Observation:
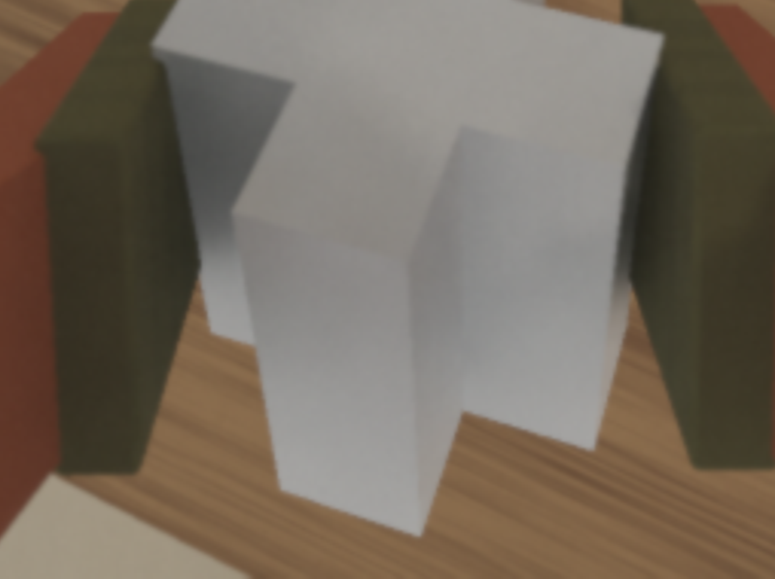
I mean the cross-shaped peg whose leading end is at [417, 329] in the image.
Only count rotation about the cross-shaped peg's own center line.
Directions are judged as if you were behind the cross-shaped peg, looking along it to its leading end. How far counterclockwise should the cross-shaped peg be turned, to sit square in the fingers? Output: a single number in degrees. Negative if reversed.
19.4
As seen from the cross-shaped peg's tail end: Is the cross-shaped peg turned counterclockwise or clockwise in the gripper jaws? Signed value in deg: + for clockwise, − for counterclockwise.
19.4
